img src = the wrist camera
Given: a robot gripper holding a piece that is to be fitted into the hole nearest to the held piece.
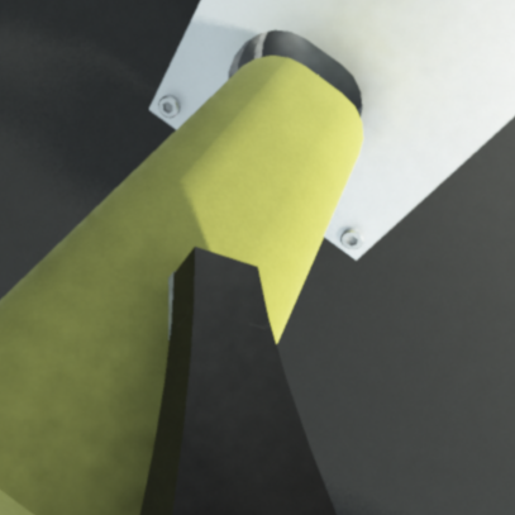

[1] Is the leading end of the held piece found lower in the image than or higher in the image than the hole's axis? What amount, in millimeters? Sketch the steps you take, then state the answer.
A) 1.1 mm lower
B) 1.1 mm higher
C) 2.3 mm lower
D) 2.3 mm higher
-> Tip at [290, 123], hole at [292, 97]
Gap along the axis ≈ 11.0 mm
Pushed straight in, it lands at [302, 107]
Its miss has a component of 9.2 px toward the bottom of the picture
Scale that way ≈ 4.03 px/mm
Offset = 9.2 / 4.03 = 2.3 mm
=> C

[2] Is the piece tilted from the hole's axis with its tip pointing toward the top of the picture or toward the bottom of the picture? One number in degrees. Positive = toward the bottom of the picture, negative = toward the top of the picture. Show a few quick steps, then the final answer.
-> Tip at [290, 123]
50 mm back along its center line: [208, 242]
If it were straight, that would be at [212, 230]
The difference has a component of 13.0 px toward the bottom of the picture
At about 4.95 px/mm, that's 13.0 / 4.95 = 2.6 mm
Its rear end leans asin(2.6 / 50) = 3° that way, so its tip points toward the top of the picture
=> -3

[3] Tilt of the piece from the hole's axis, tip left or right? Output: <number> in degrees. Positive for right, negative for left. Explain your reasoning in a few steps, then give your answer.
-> Tip at [290, 123]
50 mm back along its center line: [208, 242]
If it were straight, that would be at [212, 230]
The difference has a component of 3.1 px left
At about 5.71 px/mm, that's 3.1 / 5.71 = 0.5 mm
Its rear end leans asin(0.5 / 50) = 1° that way, so its tip points right
=> 1

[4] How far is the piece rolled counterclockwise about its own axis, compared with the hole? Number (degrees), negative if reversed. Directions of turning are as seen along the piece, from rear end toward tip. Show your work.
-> Across its tip, its midline runs from [231, 79] to [349, 167]
Matched to the hole, that would run from [231, 81] to [350, 166]
So it's rolled about 1° clockwise
=> -1
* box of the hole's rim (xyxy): [227, 30, 361, 156]
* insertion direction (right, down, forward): [0.43, -0.56, 0.71]
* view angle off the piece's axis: 27°
